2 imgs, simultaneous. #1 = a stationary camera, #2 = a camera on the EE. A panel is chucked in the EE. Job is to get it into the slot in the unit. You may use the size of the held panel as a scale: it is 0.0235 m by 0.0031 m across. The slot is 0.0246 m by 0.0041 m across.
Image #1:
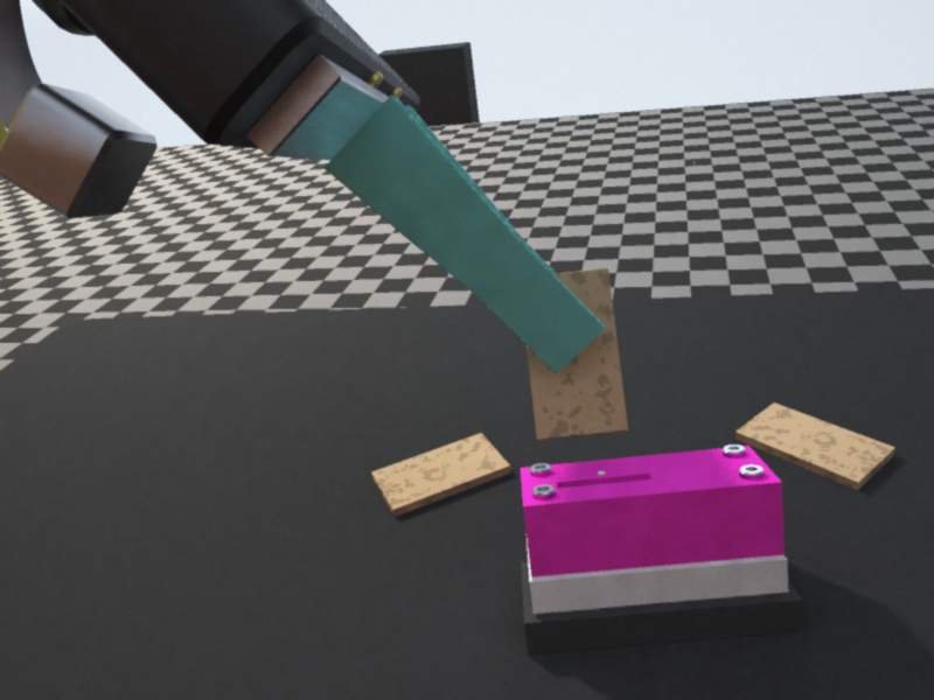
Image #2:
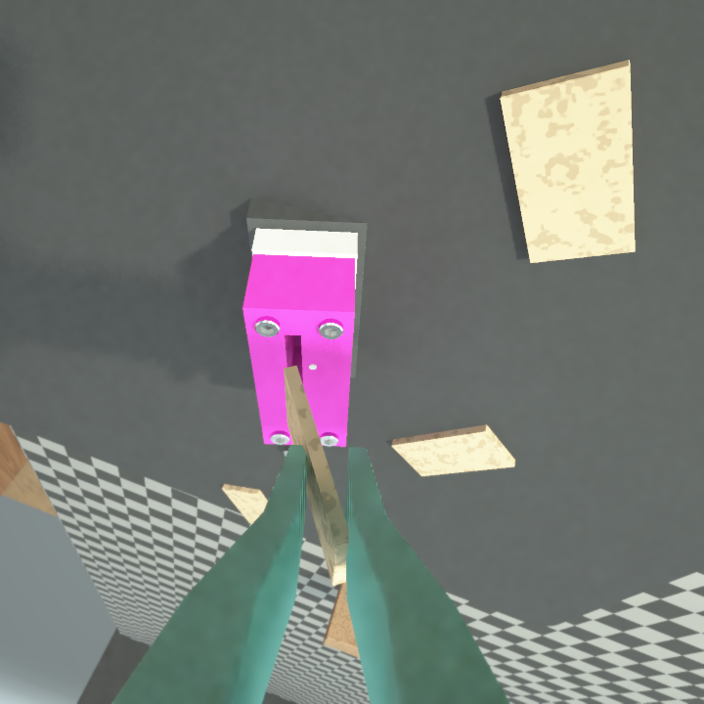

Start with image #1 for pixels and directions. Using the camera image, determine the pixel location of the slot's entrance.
(603, 480)
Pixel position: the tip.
(582, 434)
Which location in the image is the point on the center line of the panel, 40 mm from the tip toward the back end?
(564, 284)
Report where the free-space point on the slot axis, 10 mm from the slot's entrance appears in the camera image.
(600, 444)
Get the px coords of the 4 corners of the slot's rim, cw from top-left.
(556, 482), (649, 473), (652, 479), (557, 488)
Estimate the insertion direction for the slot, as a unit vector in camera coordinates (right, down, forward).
[0.12, 0.97, 0.21]
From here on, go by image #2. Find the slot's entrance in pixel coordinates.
(294, 365)
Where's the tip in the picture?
(291, 395)
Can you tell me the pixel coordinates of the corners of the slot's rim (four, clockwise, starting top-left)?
(284, 334), (300, 335), (303, 392), (289, 391)
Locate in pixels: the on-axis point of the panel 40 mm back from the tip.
(337, 552)
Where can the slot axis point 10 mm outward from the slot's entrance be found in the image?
(291, 396)
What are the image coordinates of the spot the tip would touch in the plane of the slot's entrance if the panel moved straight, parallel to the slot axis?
(295, 355)
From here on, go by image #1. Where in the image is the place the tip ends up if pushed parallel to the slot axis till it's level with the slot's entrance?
(586, 481)
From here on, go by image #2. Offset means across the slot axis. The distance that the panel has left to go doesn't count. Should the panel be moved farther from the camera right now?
Yes
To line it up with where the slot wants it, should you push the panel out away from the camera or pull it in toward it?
Push out
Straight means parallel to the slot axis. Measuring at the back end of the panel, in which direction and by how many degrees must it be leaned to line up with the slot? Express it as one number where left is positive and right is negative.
+18°
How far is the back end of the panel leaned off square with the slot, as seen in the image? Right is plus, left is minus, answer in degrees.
18°
